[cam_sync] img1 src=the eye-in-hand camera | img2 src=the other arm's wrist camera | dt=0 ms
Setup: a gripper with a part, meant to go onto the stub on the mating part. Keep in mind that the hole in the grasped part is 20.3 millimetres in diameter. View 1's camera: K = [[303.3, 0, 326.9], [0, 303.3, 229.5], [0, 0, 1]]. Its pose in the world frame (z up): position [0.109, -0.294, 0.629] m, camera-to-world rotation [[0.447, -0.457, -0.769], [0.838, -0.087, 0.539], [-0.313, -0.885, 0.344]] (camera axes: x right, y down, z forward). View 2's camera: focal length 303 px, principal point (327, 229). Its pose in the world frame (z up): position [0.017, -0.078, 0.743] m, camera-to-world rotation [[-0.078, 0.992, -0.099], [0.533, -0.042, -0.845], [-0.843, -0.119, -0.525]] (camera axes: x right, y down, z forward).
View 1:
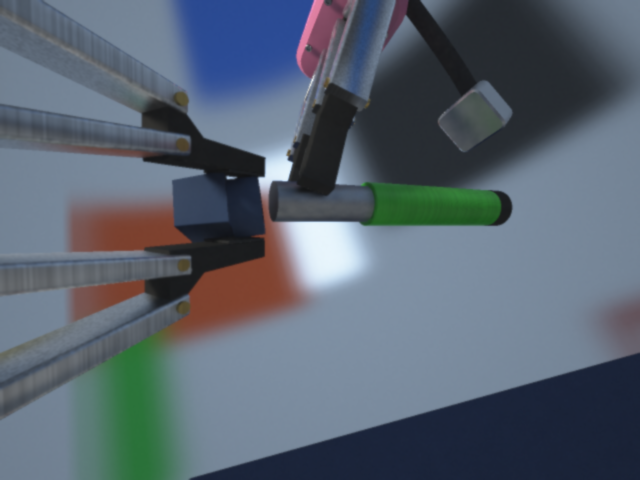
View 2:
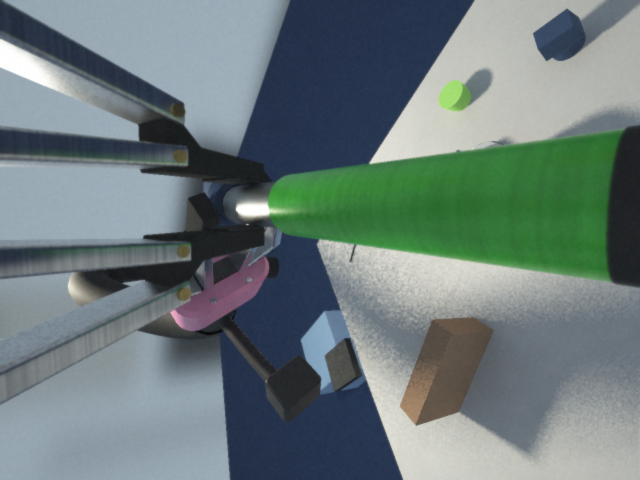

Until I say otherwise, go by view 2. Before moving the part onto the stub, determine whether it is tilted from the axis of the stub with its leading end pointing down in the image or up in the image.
Down

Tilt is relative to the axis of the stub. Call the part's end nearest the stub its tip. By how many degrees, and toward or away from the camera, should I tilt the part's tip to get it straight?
3 degrees, away from the camera.

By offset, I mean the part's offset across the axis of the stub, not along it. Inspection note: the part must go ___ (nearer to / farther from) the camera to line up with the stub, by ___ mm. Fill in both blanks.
Nearer to, 2 mm

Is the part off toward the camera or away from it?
away
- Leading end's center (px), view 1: (262, 205)
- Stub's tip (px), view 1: (273, 201)
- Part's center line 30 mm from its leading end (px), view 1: (195, 212)
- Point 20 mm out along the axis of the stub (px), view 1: (229, 199)
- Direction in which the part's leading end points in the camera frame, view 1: [0.97, -0.13, 0.18]
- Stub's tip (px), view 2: (241, 204)
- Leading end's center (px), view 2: (240, 202)
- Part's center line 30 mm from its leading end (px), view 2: (223, 189)
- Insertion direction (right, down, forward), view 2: [0.63, 0.07, -0.77]
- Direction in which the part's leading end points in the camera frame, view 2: [0.58, 0.33, -0.75]
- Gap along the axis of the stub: 5 mm
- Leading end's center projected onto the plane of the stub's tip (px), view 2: (244, 202)
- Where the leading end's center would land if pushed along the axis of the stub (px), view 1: (272, 205)
